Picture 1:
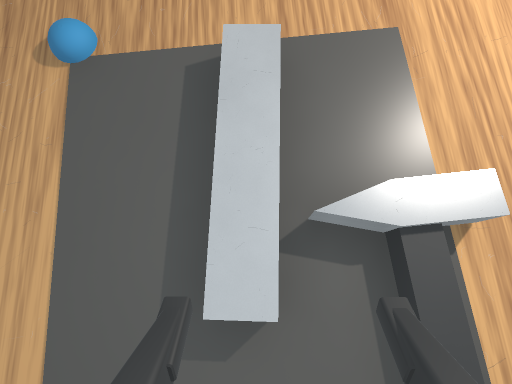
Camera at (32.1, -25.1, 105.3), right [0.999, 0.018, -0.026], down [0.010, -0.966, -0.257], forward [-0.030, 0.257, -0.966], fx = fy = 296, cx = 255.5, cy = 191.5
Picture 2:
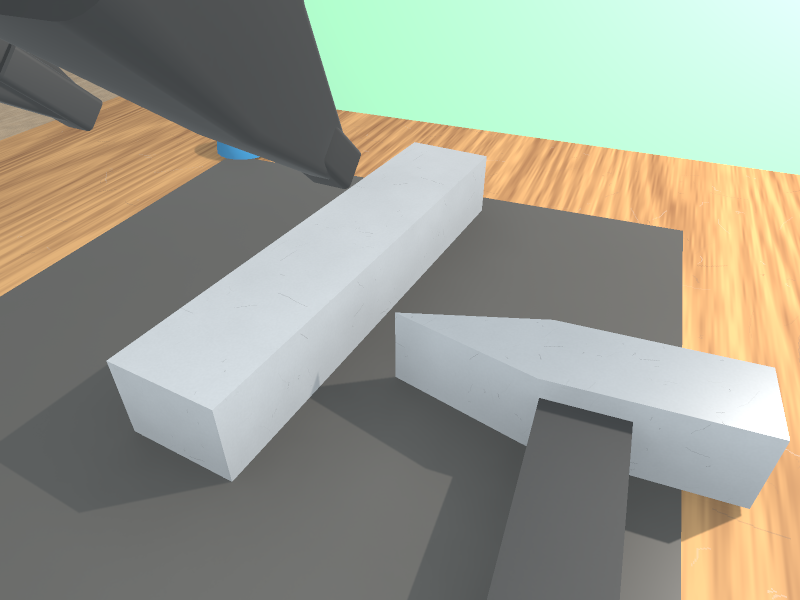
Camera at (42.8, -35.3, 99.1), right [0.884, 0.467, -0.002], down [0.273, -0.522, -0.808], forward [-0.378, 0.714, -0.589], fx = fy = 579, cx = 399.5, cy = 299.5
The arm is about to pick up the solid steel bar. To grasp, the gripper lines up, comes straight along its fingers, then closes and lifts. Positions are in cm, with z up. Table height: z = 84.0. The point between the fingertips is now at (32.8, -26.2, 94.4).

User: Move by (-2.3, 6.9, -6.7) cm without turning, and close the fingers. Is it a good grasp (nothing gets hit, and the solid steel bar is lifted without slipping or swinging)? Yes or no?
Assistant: No

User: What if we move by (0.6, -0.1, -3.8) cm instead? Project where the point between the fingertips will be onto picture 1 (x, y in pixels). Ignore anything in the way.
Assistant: (292, 297)
